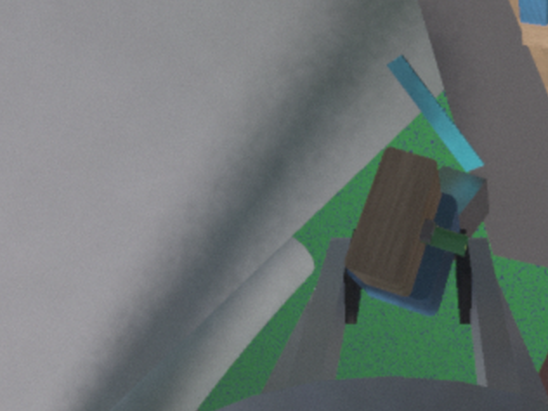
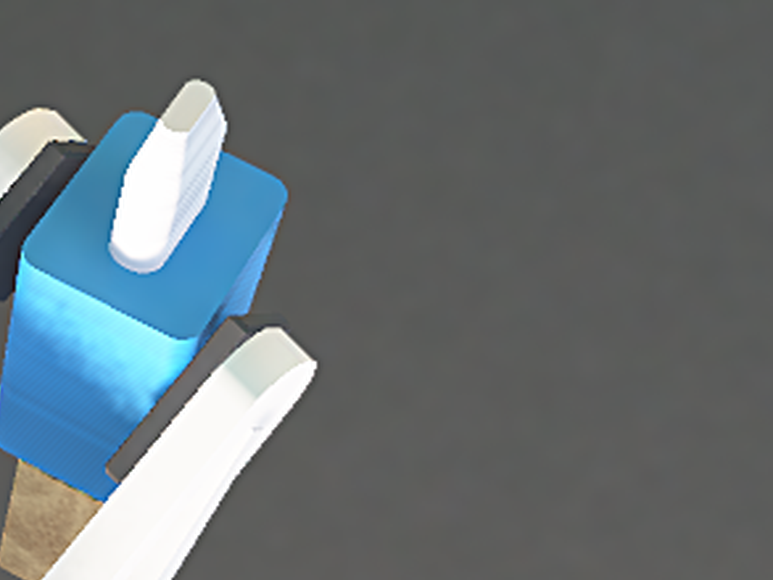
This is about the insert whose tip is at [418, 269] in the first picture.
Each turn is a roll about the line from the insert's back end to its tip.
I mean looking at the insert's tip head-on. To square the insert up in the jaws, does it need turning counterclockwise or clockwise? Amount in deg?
18° clockwise
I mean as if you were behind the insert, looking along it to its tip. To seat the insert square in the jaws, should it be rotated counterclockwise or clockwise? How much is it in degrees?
18° counterclockwise
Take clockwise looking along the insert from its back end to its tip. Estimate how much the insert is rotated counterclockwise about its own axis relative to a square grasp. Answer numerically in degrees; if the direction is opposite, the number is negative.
-18
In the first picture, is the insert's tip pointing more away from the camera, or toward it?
Away
